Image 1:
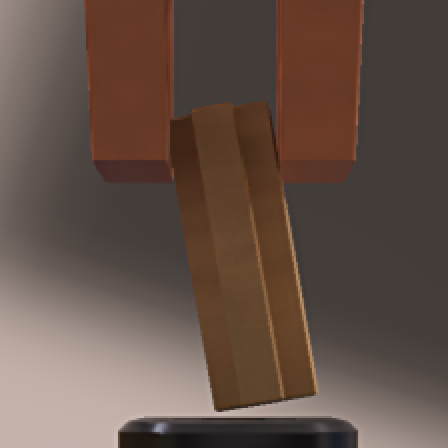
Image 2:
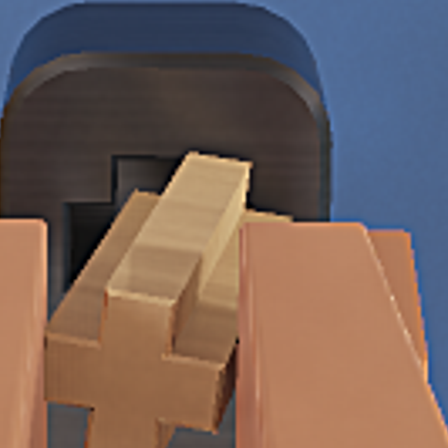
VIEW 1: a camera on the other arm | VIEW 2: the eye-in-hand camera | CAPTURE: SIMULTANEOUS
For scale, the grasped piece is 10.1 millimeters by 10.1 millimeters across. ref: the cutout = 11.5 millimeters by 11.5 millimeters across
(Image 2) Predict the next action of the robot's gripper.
Swing the grasped piece's rear end 10° to the right, pivoting on its leading end. Turn it 7° anticlockwise, as seen from its rear end. Move the grasped piece 3.3 mm to the left and 1.3 mm away from the viewer. Then guide it straight in.
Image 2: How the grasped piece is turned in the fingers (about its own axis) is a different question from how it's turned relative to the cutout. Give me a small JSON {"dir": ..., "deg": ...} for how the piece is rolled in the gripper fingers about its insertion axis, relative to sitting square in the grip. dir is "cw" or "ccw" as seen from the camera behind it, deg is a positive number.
{"dir": "cw", "deg": 7}
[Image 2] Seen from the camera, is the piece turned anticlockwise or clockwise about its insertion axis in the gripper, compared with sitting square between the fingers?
Clockwise
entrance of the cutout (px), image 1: (234, 418)
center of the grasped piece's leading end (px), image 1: (267, 403)
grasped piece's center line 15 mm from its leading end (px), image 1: (241, 253)
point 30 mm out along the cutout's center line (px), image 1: (234, 109)
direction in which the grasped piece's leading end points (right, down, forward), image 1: [0.17, 0.98, 0.04]
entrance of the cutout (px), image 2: (158, 248)
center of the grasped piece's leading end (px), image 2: (209, 232)
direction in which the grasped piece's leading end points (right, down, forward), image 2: [0.19, -0.28, 0.94]
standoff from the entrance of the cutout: 1.5 mm
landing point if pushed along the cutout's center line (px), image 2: (209, 226)
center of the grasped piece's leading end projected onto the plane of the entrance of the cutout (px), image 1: (267, 418)
